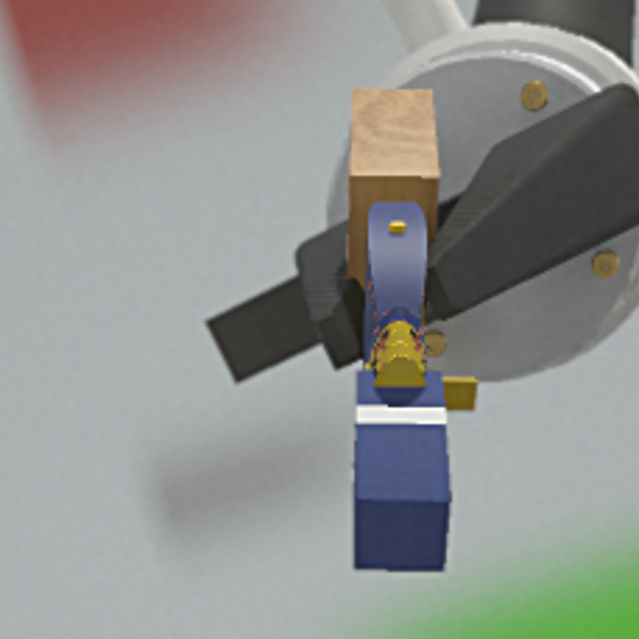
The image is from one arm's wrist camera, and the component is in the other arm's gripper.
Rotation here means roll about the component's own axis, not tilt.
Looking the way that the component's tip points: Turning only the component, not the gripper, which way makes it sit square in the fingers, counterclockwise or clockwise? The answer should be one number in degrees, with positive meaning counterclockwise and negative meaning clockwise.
-30
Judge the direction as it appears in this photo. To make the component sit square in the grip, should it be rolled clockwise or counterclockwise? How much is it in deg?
Counterclockwise, 30°
